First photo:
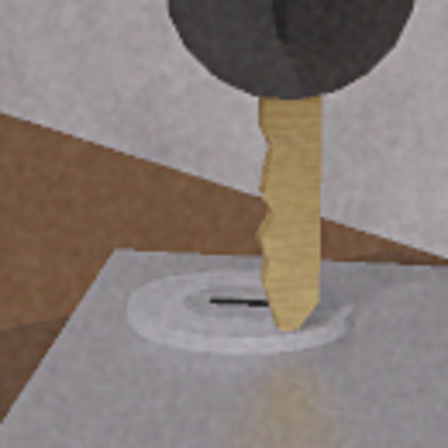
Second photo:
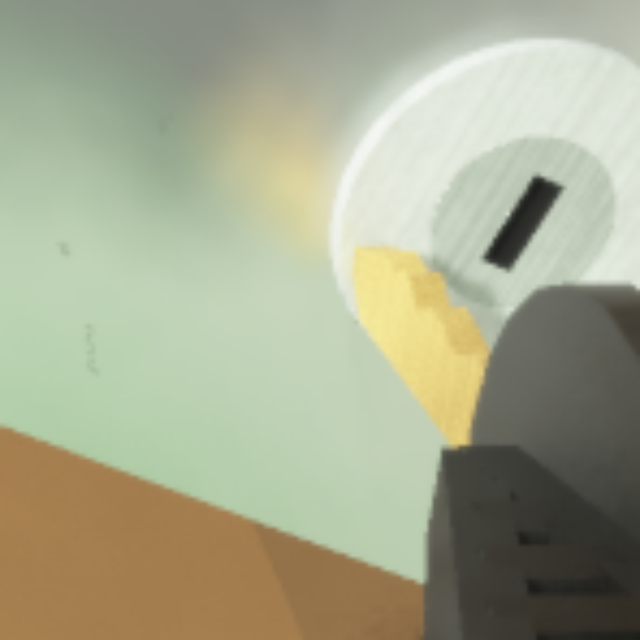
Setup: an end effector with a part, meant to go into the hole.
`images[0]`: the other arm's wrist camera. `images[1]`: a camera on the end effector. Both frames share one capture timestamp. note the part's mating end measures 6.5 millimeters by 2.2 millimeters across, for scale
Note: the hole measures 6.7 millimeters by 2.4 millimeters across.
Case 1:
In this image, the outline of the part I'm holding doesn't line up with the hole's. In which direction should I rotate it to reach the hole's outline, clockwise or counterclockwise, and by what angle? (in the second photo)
Clockwise, 23°.
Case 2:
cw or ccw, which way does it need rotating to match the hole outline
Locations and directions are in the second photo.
cw
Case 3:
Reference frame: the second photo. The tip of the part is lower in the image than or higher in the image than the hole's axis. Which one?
Lower
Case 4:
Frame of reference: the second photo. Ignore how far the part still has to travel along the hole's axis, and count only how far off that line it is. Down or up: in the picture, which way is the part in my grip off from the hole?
down
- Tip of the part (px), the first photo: [286, 327]
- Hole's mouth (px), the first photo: [240, 302]
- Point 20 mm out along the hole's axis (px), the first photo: [242, 125]
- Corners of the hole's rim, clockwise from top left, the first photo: [211, 297], [272, 301], [269, 307], [208, 304]
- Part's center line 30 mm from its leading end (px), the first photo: [290, 52]
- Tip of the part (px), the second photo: [369, 258]
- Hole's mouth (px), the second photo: [522, 223]
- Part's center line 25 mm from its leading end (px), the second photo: [496, 421]
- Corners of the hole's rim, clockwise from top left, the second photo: [535, 174], [565, 186], [509, 271], [480, 259]
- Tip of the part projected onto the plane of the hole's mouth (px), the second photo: [368, 257]
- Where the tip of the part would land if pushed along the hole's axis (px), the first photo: [286, 328]
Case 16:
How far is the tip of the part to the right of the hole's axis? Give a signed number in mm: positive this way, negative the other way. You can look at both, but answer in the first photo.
5
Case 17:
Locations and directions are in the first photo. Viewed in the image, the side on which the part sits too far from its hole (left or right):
Right
